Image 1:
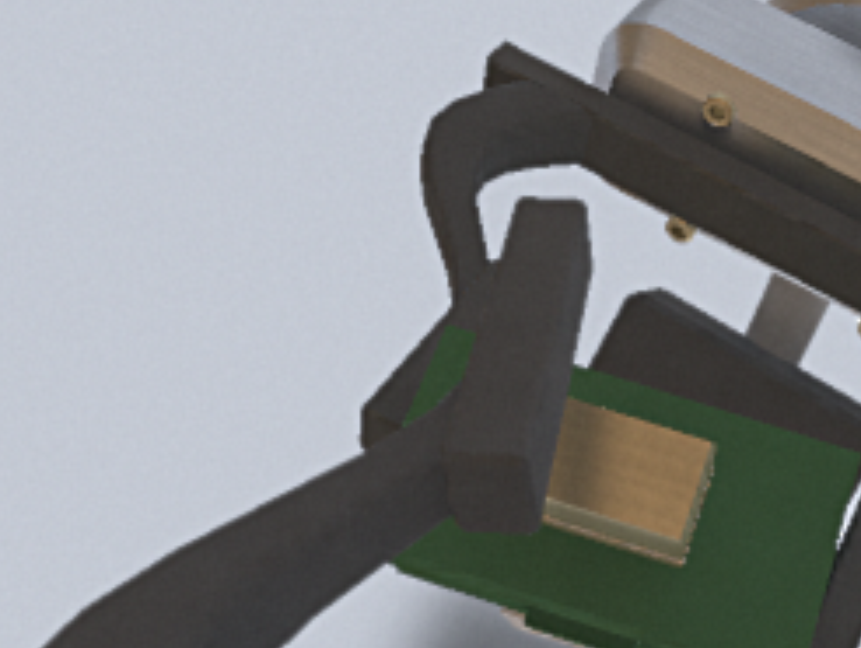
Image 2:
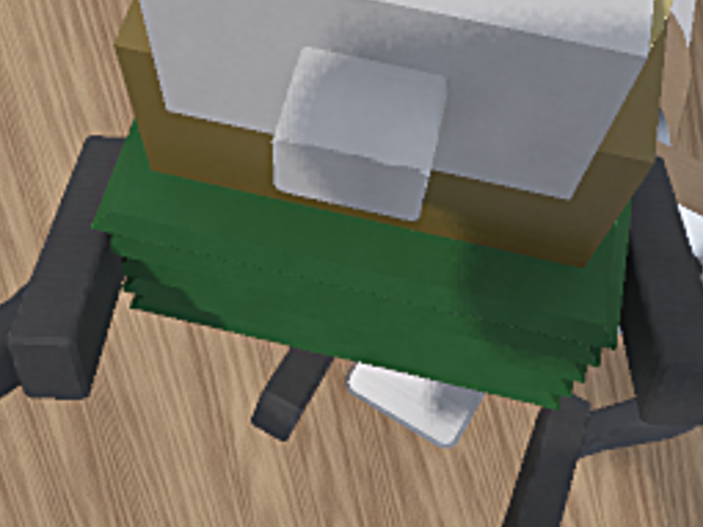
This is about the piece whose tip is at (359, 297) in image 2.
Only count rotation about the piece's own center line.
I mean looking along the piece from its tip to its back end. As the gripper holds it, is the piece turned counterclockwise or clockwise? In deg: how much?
Counterclockwise, 11°

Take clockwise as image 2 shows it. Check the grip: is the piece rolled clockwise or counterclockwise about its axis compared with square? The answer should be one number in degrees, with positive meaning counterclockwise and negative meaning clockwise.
-11

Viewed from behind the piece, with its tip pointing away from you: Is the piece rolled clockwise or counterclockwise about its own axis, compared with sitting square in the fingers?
Clockwise

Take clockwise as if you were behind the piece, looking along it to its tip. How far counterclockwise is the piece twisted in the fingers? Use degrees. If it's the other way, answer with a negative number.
-11
